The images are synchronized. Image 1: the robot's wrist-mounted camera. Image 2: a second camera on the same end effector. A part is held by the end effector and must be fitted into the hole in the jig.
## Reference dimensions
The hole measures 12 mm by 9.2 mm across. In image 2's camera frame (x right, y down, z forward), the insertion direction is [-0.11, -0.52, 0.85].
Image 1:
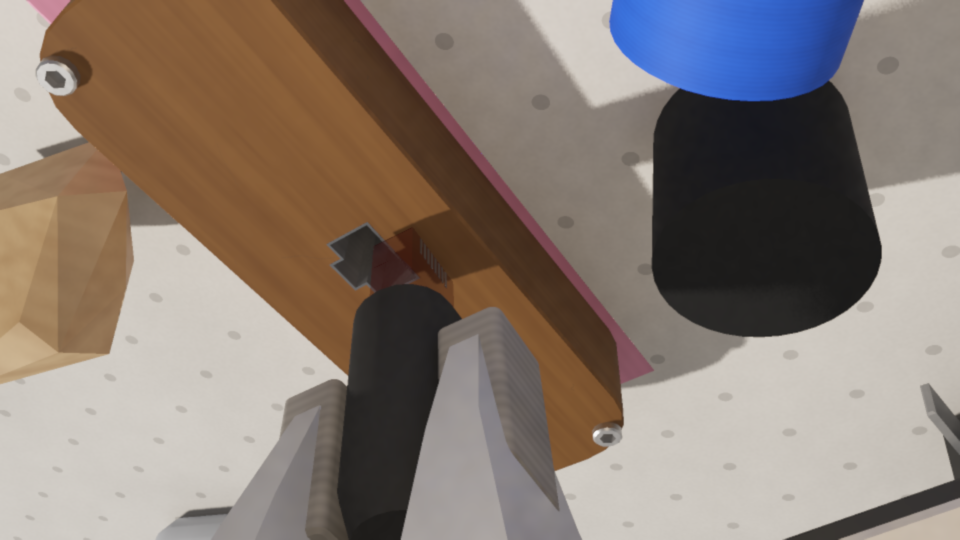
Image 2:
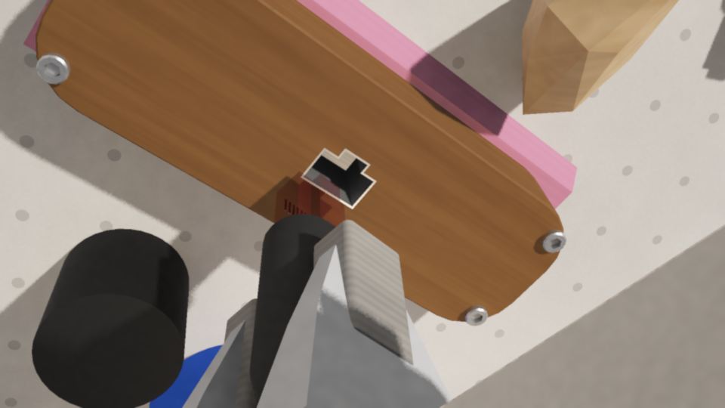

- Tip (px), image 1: (414,263)
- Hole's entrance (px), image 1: (373,261)
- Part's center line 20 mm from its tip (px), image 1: (412,355)
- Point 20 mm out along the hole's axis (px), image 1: (355,359)
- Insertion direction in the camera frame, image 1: [0.04, -0.66, 0.75]
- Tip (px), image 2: (310,197)
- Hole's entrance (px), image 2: (338,179)
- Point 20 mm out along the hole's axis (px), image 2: (347,237)
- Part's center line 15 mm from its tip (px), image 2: (309,247)
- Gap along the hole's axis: 1.5 mm
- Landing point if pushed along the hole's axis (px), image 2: (310,193)
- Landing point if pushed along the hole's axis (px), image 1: (414,256)
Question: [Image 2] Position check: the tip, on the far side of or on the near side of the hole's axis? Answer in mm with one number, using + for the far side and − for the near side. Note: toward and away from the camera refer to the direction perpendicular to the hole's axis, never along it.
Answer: 2.5
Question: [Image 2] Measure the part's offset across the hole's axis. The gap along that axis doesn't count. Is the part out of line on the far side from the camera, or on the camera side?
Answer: On the far side from the camera, 2.5 mm.
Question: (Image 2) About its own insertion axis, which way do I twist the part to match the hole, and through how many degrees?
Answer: Counterclockwise, through 5.4 degrees.
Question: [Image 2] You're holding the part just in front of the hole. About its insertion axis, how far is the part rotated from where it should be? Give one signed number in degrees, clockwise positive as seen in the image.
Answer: +5.4°
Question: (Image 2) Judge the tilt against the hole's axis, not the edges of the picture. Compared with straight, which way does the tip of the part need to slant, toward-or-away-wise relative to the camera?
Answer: Away from the camera
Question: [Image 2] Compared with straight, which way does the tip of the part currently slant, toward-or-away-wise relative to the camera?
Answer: Toward the camera
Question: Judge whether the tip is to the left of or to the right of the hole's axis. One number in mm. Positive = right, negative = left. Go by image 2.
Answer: -5.8
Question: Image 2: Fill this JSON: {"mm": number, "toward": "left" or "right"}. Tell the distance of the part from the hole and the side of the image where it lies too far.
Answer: {"mm": 5.8, "toward": "left"}
